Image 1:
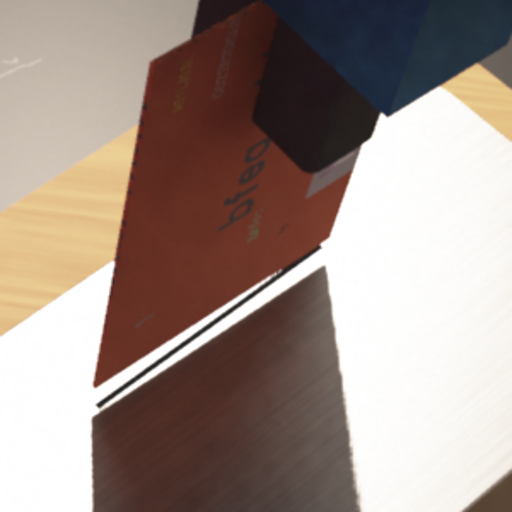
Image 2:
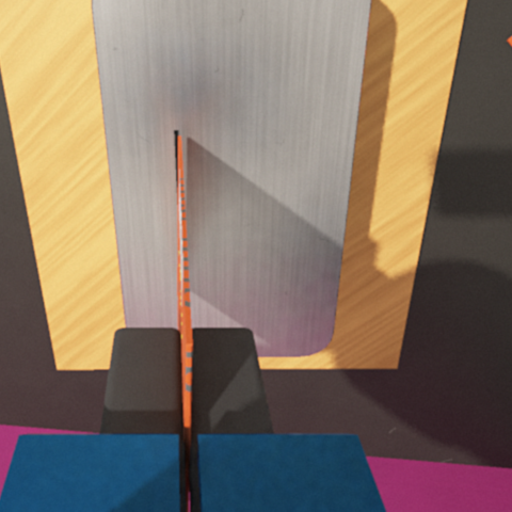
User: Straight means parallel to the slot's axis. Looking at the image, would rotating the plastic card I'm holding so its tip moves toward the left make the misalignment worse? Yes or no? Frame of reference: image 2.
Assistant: Yes
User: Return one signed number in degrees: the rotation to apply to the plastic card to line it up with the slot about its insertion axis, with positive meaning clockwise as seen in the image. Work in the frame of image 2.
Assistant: -3
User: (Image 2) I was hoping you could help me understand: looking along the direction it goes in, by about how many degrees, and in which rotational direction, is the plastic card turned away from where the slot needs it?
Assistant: 3° clockwise
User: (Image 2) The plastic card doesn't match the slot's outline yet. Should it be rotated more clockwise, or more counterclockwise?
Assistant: It should be rotated more counterclockwise.
